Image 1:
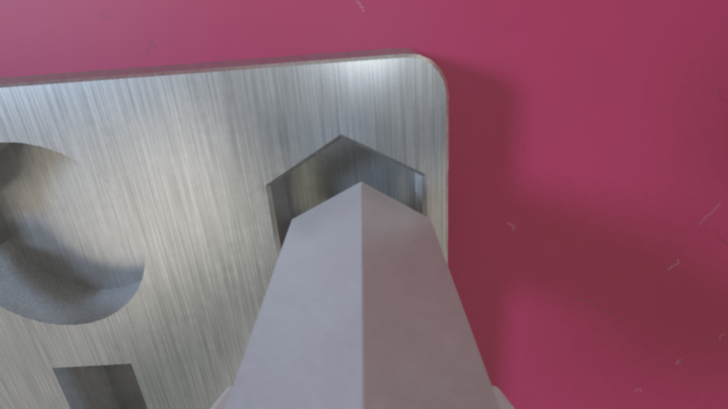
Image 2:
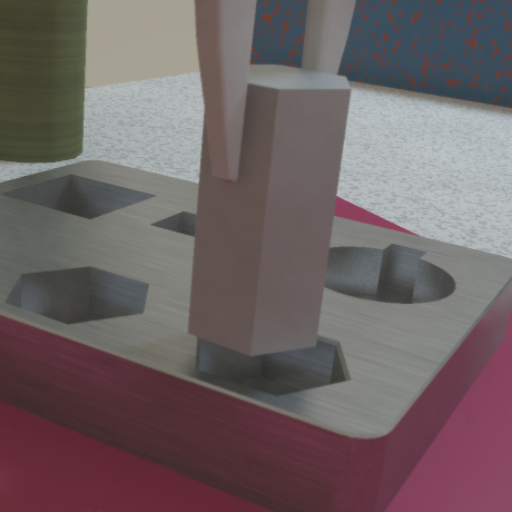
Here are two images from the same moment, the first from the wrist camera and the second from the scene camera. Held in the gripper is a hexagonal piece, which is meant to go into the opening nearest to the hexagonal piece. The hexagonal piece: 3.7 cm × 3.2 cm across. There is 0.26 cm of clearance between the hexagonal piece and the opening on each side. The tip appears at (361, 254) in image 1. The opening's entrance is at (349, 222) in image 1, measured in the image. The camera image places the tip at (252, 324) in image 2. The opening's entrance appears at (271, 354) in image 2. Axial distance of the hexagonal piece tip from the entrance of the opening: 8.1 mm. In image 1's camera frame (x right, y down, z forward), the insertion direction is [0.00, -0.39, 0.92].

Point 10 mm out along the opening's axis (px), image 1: (348, 240)
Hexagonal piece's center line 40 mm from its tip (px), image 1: (362, 383)
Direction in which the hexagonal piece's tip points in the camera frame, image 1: [-0.01, -0.38, 0.92]
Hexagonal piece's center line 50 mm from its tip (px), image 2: (273, 132)
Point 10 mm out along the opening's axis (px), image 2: (275, 319)
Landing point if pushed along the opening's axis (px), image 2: (249, 352)
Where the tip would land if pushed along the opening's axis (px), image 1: (361, 238)

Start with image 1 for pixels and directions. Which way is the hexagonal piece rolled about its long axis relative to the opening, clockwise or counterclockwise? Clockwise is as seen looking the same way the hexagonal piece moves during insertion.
Clockwise

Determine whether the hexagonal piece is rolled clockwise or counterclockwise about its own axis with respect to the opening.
Clockwise

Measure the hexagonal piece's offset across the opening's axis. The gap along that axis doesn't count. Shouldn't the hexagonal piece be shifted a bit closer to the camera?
Yes

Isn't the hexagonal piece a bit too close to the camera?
No

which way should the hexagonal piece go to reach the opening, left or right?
left

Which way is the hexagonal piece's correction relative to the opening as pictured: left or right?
Left
